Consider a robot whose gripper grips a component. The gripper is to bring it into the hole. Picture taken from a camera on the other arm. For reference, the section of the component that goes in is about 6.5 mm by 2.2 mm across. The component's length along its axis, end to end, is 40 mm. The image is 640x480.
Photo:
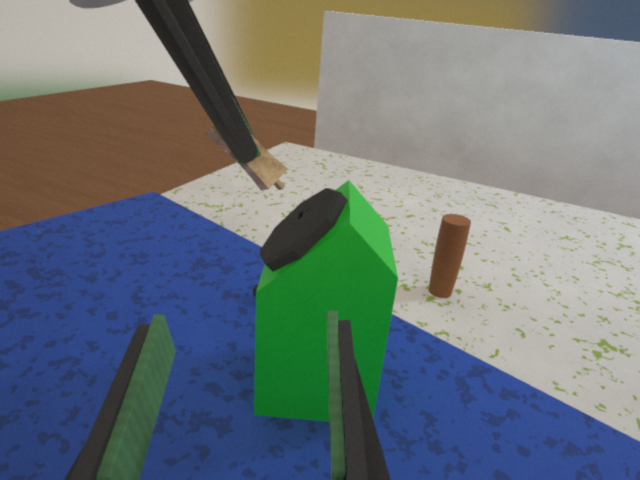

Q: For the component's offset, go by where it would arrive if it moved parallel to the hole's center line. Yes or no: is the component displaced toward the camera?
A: No

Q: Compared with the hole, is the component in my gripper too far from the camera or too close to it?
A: It's too far from the camera.

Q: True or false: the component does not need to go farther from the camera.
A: True

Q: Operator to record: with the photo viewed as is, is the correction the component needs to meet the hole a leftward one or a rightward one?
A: Leftward

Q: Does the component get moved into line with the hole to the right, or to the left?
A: left
